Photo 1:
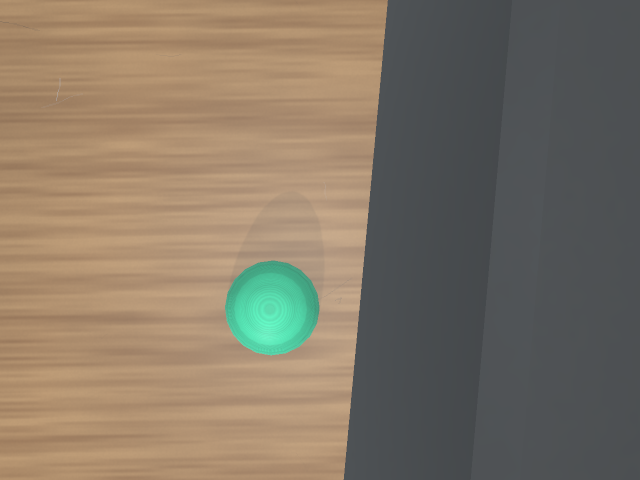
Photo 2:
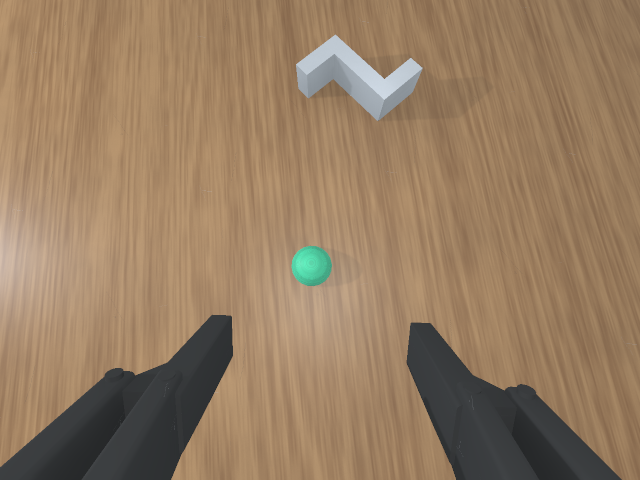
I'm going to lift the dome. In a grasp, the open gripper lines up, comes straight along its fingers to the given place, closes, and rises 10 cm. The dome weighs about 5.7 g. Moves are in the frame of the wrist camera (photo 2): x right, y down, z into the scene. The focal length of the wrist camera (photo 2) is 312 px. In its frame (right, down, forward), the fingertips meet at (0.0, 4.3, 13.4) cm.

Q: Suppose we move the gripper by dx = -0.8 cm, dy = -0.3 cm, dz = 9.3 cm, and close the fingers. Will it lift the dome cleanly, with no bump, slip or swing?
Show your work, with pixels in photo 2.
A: Open fingertips: (257, 293) and (361, 297)
Their height above the table: 2.4 cm
Way in: clear.
Between the pads: nothing. They close 1.6 cm short of it.
Answer: No.
